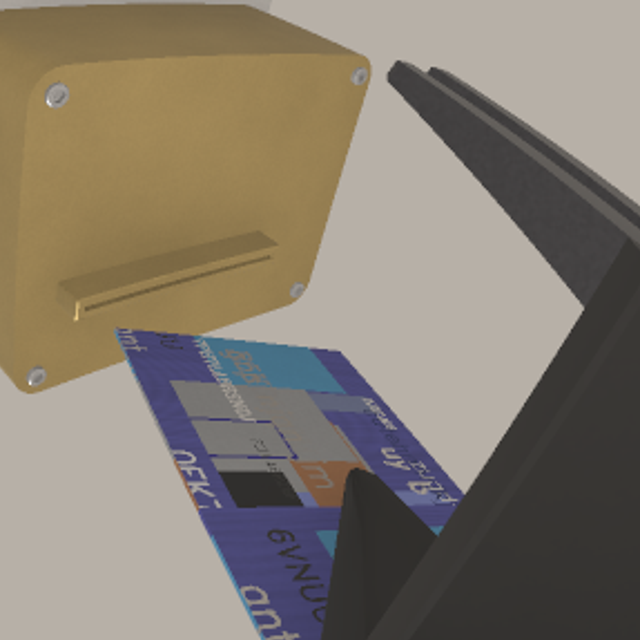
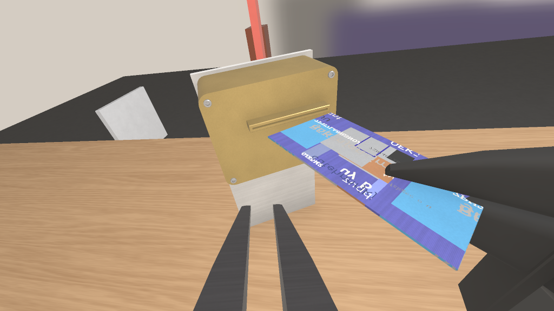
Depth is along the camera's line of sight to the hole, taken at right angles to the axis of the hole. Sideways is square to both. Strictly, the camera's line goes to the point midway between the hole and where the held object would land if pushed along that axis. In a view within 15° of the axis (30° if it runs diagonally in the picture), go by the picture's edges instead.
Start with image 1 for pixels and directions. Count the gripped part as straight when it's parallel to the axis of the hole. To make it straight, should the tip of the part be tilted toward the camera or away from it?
The tip should be tilted 22° toward the camera.
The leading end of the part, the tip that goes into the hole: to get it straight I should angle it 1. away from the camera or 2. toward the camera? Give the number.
2
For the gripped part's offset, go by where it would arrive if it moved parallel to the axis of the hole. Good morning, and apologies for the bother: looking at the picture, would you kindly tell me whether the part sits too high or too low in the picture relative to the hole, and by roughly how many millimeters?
Too low, by 3.9 mm
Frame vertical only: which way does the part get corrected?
Toward the top
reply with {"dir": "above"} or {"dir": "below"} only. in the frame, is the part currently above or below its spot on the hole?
{"dir": "below"}
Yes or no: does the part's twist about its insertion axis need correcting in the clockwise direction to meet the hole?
No
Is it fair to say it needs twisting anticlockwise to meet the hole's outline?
Yes
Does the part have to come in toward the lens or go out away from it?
in
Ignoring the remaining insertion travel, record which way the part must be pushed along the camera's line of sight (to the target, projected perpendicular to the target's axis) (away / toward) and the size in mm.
Toward, 2.8 mm
